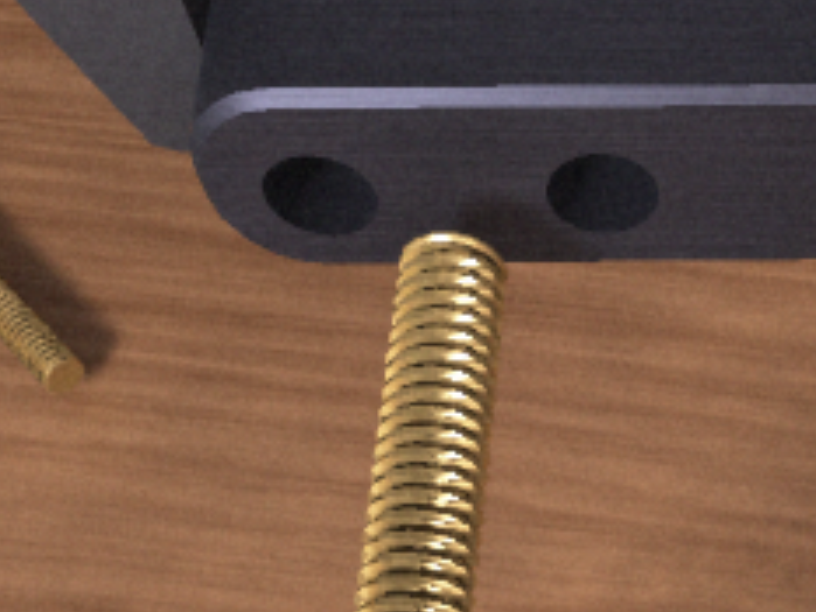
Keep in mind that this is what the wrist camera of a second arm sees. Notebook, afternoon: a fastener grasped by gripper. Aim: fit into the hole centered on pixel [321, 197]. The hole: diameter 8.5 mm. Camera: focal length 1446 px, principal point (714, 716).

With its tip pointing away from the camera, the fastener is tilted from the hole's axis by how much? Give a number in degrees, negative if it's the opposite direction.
-1

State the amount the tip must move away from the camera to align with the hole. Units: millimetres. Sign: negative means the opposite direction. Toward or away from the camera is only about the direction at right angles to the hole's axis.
2.8

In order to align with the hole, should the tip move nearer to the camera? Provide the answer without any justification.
no

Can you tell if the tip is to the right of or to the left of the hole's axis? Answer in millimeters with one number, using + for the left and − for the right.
-10.0

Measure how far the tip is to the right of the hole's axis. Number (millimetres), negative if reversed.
10.0

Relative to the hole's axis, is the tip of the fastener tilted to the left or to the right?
right

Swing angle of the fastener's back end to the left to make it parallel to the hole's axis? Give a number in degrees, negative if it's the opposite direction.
-3

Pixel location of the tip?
(454, 264)

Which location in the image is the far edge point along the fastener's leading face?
(450, 296)

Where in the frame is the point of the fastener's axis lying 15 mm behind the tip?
(434, 440)

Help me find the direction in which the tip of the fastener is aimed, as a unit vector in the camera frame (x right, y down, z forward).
[0.03, -0.93, 0.37]

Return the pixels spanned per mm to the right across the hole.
14.0

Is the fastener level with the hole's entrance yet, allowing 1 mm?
no

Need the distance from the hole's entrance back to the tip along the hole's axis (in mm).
6.5

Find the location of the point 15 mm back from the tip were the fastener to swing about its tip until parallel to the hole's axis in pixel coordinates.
(444, 440)

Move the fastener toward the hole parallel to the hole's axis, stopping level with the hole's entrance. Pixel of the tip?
(459, 194)
